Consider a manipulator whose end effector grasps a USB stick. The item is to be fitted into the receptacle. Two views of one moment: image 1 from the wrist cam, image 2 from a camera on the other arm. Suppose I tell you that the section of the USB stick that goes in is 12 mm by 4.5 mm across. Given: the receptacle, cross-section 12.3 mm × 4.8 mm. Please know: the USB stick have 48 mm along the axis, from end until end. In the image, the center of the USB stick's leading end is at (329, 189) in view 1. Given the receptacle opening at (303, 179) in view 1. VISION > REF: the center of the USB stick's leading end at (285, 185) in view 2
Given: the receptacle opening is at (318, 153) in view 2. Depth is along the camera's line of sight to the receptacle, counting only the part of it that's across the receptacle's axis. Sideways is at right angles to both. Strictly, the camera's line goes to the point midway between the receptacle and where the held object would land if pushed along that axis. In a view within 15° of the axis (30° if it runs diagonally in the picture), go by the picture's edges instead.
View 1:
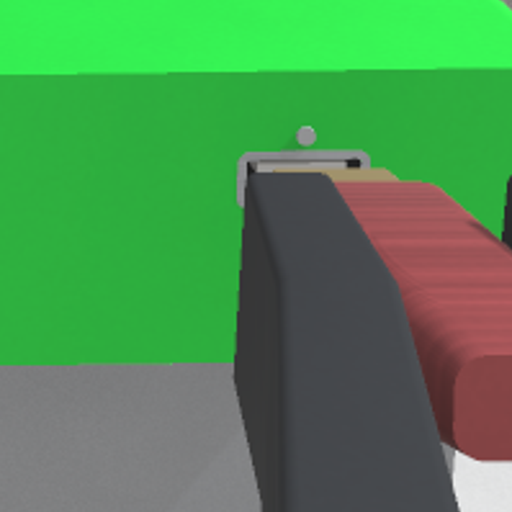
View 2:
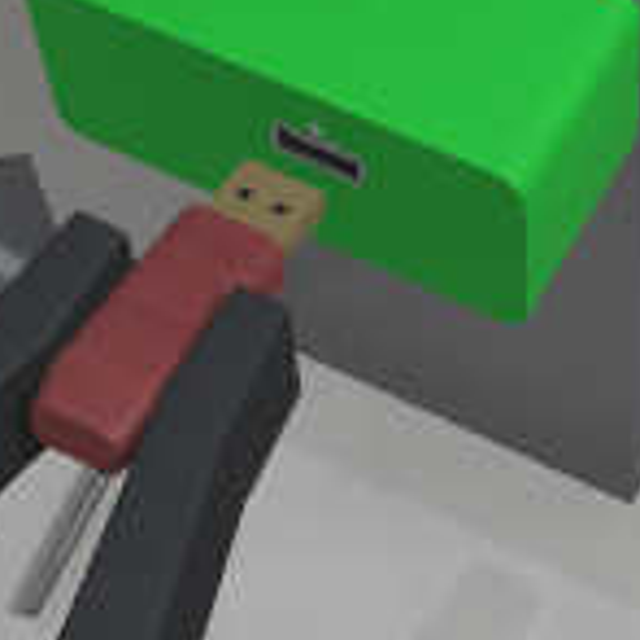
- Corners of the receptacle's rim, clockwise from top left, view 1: (247, 160), (361, 158), (358, 199), (245, 200)

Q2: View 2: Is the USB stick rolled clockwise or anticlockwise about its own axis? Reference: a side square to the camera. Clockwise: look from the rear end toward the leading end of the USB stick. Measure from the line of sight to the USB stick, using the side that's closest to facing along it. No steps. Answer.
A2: Anticlockwise
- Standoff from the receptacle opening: 8.3 mm
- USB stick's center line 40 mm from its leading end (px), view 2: (112, 395)
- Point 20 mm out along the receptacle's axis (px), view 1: (364, 279)

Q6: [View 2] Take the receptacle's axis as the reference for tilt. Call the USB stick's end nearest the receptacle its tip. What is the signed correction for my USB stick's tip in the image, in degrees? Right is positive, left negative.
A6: -4°
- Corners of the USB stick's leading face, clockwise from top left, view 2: (245, 155), (325, 191), (324, 215), (245, 179)

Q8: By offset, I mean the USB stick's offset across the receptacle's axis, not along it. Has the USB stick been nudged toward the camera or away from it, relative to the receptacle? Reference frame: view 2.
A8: Toward it
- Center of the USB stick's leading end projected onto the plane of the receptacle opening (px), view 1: (305, 152)
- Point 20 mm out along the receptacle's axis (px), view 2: (240, 265)

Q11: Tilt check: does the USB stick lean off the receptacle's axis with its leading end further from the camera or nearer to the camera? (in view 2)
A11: Further

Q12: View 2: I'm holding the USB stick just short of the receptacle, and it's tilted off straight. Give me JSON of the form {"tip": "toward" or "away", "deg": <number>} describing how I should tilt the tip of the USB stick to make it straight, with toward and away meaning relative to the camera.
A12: {"tip": "toward", "deg": 8}

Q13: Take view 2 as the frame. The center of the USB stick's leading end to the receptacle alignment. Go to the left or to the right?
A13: Right

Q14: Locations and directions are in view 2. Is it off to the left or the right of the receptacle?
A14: left
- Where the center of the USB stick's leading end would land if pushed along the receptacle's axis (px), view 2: (317, 139)
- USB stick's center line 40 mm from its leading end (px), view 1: (492, 361)
